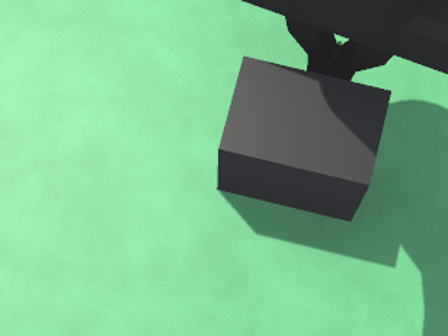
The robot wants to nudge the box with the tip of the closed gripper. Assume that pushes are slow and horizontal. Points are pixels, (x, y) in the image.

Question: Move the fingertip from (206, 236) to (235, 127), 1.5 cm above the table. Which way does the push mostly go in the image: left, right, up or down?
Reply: up

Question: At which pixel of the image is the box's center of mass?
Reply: (299, 142)

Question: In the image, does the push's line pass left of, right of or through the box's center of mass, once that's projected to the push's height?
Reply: Left of it

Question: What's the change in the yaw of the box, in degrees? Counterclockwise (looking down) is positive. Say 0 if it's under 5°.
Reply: -36
